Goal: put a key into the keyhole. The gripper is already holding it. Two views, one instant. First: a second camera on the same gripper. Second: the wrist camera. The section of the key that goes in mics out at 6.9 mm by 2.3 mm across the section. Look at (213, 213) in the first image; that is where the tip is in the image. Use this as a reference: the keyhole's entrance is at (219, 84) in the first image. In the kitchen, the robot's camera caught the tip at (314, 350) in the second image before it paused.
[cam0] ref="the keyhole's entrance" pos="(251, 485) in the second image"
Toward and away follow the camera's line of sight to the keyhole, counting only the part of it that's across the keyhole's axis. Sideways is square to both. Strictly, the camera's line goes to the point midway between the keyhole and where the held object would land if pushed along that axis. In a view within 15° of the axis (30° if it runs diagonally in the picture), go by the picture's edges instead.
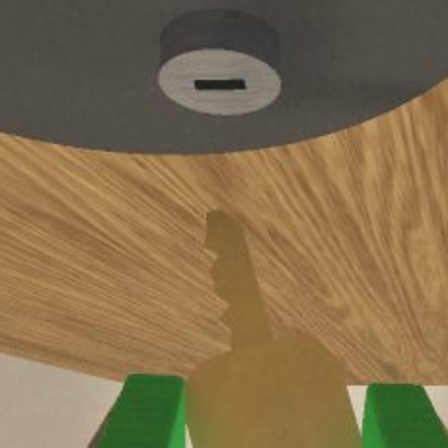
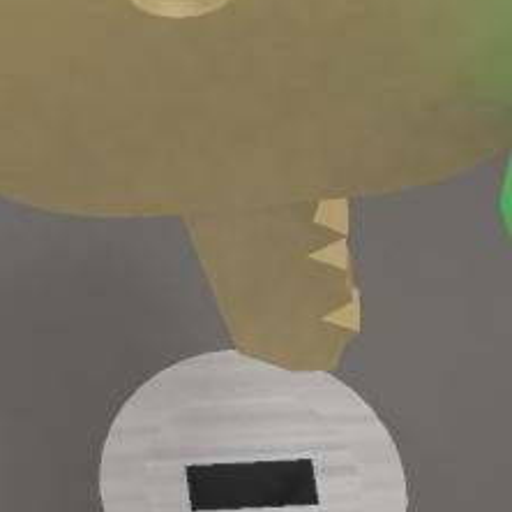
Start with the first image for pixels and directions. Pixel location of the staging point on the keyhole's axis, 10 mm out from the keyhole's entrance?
(217, 149)
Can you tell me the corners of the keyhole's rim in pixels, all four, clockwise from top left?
(192, 80), (244, 78), (246, 89), (196, 90)
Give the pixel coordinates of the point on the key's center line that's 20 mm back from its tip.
(249, 343)
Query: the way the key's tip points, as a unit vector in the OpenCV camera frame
[-0.26, -0.96, 0.10]
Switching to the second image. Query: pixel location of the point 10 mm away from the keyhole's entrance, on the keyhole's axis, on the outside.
(279, 422)
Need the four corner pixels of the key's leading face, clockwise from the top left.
(293, 332), (334, 329), (335, 369), (294, 372)
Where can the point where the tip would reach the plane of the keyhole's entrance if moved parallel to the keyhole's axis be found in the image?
(254, 485)
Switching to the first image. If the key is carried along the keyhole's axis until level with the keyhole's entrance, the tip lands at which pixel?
(218, 84)
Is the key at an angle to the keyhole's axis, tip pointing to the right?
no
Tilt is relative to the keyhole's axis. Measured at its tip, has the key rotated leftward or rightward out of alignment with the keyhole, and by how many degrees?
Leftward, 17°
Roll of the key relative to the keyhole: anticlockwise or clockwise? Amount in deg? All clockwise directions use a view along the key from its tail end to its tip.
clockwise, 7°
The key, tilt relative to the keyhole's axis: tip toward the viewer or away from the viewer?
away
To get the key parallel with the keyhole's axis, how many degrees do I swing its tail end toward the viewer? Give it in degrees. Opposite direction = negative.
-3
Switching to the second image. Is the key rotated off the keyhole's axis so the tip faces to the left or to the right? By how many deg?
right, 15°
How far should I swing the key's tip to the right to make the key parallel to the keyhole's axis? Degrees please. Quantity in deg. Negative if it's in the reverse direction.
-15
